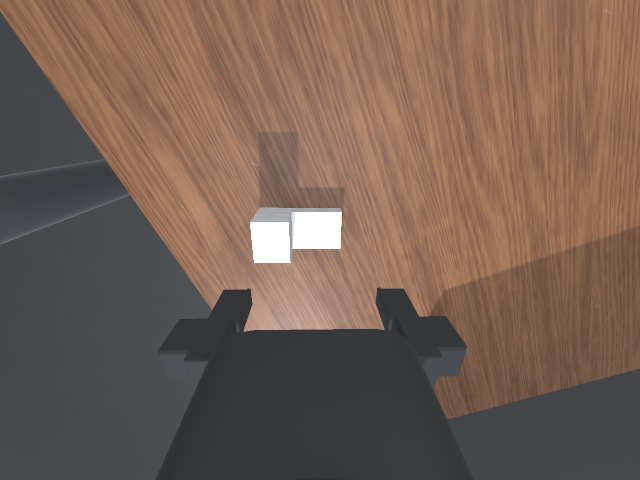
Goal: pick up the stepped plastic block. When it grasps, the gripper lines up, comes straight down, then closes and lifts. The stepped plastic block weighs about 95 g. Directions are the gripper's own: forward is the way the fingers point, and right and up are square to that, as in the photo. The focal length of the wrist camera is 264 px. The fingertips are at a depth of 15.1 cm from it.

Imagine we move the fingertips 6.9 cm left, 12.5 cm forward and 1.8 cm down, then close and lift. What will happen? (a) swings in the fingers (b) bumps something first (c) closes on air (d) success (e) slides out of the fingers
b

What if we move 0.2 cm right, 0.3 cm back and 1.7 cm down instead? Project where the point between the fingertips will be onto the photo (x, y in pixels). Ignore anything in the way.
[318, 323]

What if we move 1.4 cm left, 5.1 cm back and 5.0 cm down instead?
[284, 451]

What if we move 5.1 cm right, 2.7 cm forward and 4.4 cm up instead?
[398, 207]

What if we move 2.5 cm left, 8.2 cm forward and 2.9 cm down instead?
[286, 268]

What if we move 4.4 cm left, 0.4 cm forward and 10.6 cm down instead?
[255, 411]

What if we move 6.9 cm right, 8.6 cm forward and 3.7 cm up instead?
[397, 194]

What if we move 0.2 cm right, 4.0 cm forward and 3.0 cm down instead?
[317, 297]

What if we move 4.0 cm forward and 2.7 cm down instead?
[314, 294]
